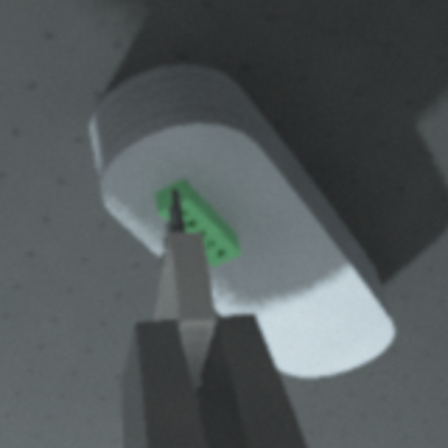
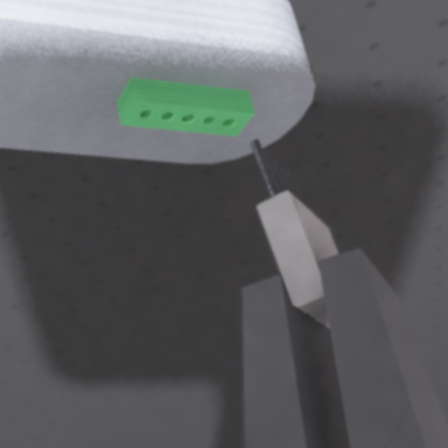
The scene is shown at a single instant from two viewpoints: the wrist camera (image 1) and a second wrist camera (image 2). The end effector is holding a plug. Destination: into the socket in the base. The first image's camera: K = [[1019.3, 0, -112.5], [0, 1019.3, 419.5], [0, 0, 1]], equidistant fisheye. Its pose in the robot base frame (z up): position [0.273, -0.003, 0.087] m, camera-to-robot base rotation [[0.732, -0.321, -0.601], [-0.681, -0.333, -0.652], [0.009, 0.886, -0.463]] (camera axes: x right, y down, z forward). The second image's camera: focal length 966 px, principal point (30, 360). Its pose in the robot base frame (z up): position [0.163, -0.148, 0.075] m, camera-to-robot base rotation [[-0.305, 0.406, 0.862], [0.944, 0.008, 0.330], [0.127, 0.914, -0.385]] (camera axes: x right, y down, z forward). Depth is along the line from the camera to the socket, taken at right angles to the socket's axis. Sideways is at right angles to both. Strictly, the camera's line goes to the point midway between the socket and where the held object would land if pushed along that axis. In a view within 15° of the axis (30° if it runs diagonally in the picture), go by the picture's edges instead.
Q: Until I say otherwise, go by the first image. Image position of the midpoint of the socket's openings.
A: (201, 234)
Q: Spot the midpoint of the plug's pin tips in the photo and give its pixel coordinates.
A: (169, 224)
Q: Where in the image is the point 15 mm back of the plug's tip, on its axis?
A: (184, 330)
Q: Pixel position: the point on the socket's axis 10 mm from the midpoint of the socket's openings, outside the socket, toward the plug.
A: (216, 303)
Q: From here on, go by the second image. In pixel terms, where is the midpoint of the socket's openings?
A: (188, 119)
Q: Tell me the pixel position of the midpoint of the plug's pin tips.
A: (271, 157)
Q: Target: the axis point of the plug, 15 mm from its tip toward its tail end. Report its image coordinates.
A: (316, 277)
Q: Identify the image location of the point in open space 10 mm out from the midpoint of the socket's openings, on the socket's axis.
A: (206, 196)
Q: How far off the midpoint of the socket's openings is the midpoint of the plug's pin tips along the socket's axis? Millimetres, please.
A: 4.2 mm
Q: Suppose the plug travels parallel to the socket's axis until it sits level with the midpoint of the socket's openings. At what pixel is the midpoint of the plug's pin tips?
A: (262, 127)
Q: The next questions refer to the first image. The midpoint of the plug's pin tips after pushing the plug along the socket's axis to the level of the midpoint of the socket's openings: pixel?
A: (163, 196)
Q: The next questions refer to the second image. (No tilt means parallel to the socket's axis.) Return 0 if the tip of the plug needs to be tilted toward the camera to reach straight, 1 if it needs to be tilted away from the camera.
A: 1
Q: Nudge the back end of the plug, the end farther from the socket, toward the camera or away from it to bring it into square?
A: Toward the camera
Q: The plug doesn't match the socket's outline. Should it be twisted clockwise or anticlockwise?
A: anticlockwise
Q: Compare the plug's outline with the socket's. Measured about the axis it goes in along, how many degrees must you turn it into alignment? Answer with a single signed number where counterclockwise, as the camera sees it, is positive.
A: +37 degrees
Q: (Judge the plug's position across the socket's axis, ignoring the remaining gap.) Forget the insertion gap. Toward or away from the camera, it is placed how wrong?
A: Too far away from the camera
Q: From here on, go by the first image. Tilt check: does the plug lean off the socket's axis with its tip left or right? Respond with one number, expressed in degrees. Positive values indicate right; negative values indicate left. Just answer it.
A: +2
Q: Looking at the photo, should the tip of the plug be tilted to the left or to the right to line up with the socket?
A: To the left.
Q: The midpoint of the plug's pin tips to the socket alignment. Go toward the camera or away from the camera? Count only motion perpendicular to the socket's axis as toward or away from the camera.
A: Away
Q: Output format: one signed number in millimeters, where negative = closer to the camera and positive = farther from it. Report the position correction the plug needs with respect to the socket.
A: 8.8
